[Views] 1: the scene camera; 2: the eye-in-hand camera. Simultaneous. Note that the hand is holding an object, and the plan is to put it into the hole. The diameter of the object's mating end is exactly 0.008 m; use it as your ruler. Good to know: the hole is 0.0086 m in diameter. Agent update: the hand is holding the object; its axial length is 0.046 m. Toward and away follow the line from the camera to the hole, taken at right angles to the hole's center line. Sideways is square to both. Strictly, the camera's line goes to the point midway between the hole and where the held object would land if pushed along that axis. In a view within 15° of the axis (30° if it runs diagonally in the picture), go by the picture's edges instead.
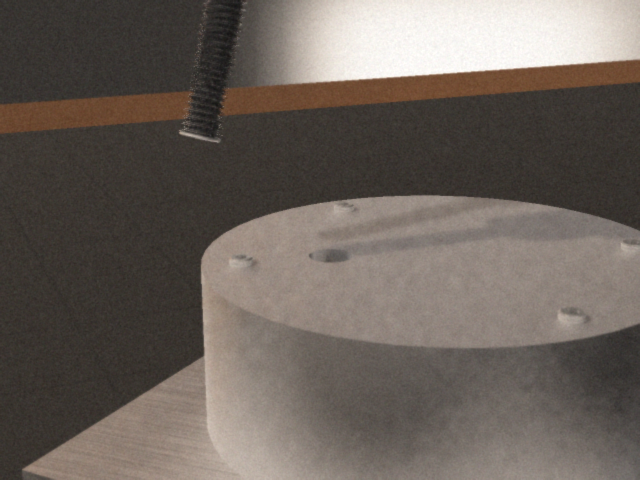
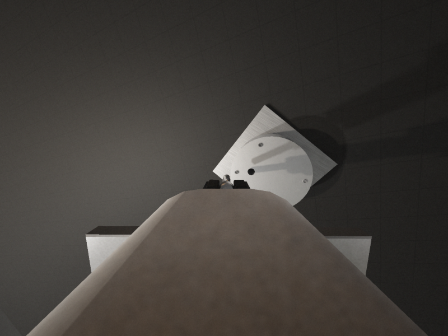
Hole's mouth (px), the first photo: [330, 255]
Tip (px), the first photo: [199, 138]
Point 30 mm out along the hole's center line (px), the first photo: [330, 102]
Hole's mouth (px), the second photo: [251, 171]
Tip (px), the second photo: [226, 177]
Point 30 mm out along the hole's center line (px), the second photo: [248, 181]
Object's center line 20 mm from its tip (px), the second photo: [226, 182]
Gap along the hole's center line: 24.3 mm
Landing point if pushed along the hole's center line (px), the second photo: [231, 170]
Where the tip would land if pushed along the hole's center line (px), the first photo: [204, 263]

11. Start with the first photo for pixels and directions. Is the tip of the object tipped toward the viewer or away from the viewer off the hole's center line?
Toward

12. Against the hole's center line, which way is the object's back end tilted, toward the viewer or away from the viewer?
Away

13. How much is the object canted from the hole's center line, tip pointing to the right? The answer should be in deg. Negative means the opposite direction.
-12

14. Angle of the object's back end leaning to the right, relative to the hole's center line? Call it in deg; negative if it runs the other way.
12

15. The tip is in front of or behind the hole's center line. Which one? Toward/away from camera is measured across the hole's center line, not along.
In front

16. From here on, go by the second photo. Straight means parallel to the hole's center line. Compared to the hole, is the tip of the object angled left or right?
Left.

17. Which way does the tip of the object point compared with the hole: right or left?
Left
